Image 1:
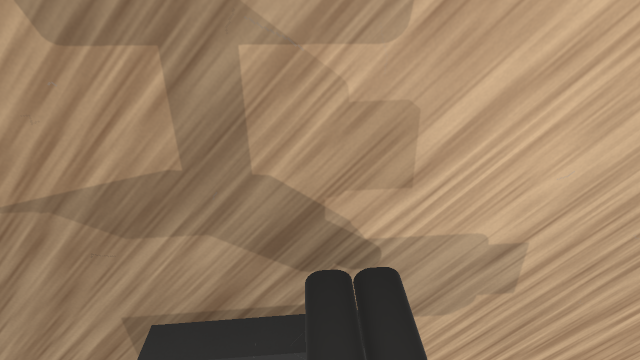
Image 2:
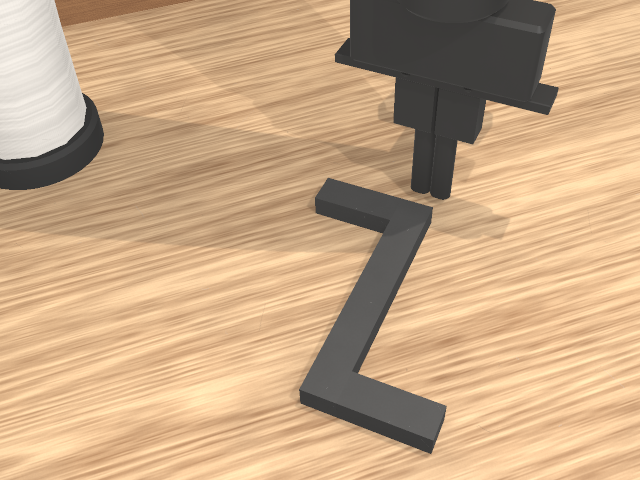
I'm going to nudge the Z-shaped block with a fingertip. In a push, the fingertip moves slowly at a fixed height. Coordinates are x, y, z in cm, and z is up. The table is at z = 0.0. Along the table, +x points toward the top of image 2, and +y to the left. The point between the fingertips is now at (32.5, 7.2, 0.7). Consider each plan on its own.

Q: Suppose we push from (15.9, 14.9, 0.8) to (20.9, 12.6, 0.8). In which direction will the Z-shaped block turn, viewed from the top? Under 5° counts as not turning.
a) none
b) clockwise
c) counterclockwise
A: a

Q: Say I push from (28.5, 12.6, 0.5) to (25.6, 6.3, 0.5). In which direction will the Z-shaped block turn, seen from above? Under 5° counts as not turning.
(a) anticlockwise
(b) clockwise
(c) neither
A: b

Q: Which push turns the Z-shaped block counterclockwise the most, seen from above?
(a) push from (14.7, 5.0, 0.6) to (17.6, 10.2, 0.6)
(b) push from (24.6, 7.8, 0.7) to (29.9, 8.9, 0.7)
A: (b)
